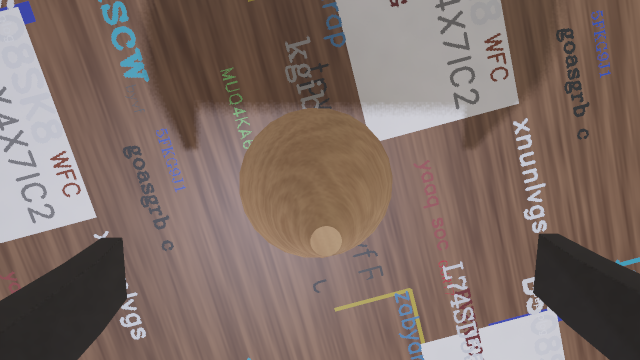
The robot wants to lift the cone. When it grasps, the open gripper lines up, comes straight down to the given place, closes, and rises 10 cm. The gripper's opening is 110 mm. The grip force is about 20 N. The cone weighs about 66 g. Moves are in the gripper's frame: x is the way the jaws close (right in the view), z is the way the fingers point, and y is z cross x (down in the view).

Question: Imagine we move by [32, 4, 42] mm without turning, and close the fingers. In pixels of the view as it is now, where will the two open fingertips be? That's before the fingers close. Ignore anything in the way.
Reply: [259, 234] and [571, 231]

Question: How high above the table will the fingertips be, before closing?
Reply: 55 mm

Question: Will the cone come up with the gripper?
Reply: Yes
